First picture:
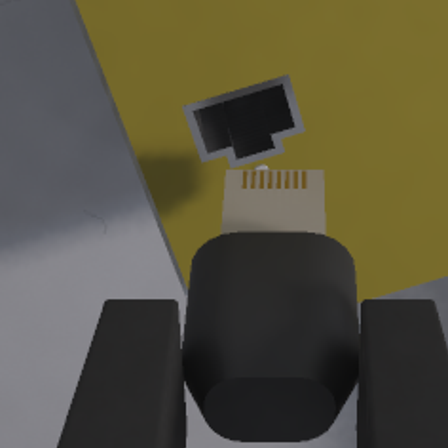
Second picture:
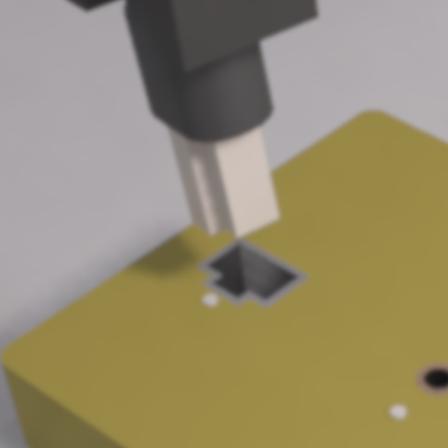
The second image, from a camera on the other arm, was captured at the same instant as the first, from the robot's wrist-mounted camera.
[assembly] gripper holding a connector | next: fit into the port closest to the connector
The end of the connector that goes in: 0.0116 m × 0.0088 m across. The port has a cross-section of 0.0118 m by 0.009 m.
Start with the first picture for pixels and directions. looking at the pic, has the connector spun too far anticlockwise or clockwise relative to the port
clockwise

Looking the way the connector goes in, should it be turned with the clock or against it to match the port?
Against it

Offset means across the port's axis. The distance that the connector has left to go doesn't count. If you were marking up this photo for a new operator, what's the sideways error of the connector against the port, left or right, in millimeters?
Right, 1 mm

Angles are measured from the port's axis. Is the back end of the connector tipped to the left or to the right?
left

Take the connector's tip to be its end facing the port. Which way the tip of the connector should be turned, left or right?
It should be turned to the left.

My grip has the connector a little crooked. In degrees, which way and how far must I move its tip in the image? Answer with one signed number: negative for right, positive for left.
10°

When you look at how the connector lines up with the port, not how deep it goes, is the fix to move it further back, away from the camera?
No

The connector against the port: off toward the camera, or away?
away
